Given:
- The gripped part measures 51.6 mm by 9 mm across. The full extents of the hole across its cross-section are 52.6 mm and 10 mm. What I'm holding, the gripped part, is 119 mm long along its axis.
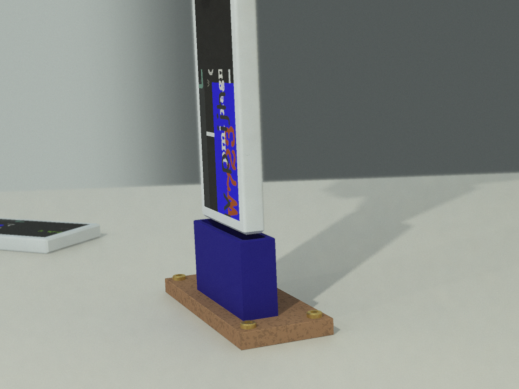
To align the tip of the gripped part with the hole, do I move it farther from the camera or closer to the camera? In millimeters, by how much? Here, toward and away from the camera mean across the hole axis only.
Can't tell exactly from this view: probably between 6 mm closer and 4 mm farther. A closer look or another angle would help.
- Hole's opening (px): (231, 228)
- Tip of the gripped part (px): (231, 224)
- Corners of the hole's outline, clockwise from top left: (200, 220), (221, 217), (267, 237), (243, 240)
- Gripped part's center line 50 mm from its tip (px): (226, 104)
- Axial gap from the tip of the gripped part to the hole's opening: 2 mm
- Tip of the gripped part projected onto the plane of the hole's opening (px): (232, 228)
